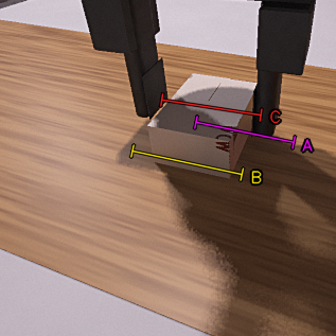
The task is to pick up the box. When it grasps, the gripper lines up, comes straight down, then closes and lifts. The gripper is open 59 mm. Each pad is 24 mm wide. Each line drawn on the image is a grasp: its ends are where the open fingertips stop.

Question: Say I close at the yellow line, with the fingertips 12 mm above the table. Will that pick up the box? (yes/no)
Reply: yes
